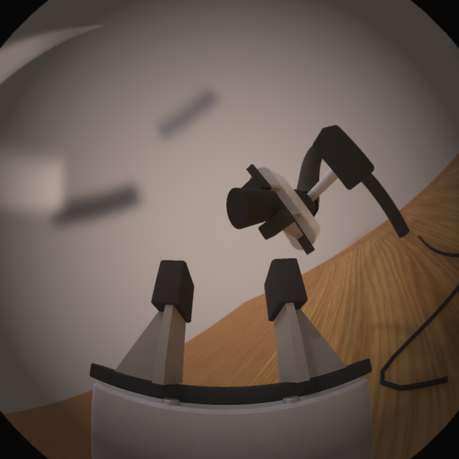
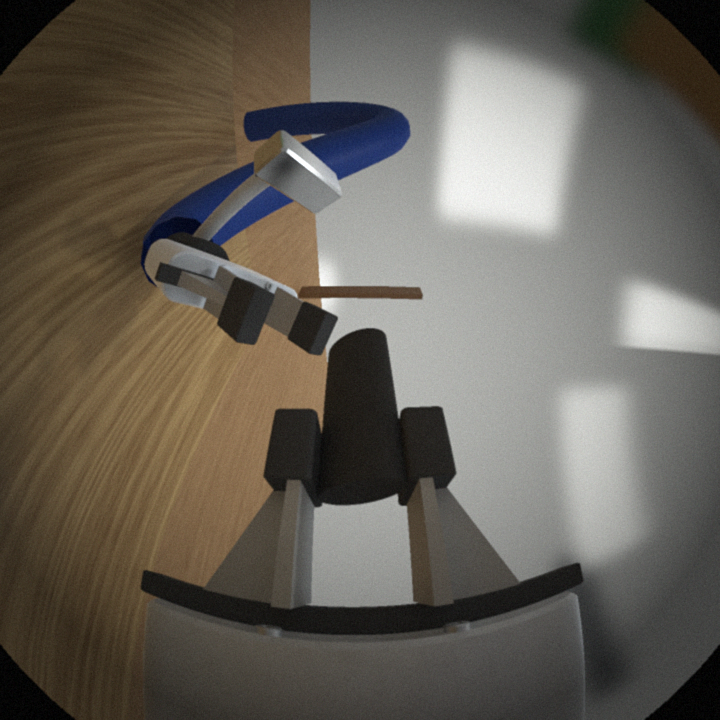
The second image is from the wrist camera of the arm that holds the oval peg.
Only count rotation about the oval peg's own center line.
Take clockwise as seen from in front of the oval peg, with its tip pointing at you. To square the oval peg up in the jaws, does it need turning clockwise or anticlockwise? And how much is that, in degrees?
Anticlockwise, 31 degrees
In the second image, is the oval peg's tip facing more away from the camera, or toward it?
Away
